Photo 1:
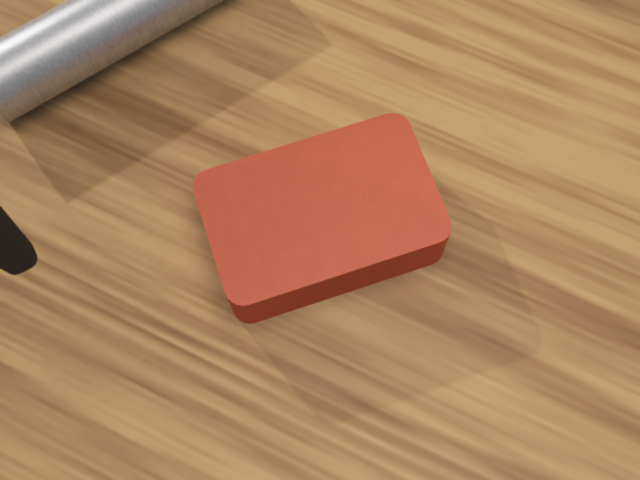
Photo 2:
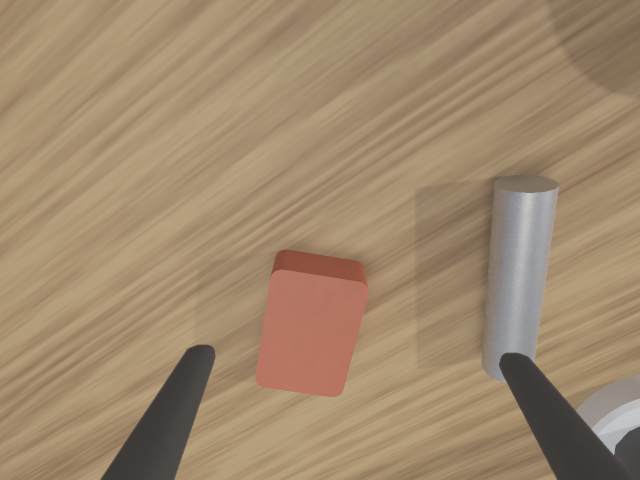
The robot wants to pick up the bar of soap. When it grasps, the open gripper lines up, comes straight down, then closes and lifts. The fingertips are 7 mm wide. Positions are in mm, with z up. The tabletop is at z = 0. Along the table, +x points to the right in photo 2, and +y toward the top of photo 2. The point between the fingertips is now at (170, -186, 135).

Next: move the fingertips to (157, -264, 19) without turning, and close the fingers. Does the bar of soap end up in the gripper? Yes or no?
Yes

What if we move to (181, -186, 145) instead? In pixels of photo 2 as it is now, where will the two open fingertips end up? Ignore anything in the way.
(252, 385) and (566, 393)

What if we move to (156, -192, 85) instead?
(209, 276) and (405, 281)

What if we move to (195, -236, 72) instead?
(318, 351) and (483, 356)

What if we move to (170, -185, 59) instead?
(258, 229) and (431, 234)
